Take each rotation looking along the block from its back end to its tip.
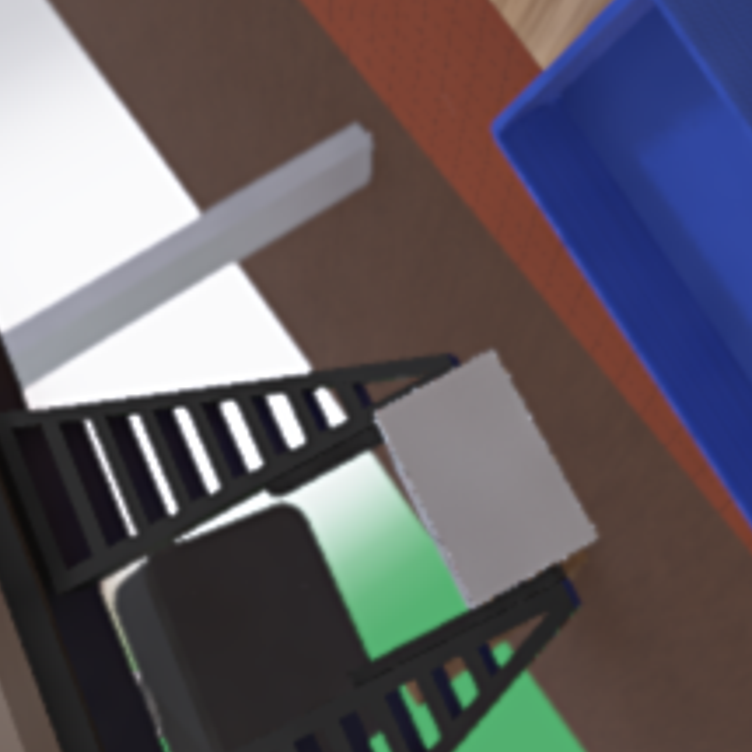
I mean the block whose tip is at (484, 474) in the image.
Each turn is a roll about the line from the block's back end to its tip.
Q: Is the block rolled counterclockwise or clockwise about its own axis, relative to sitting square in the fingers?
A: Clockwise
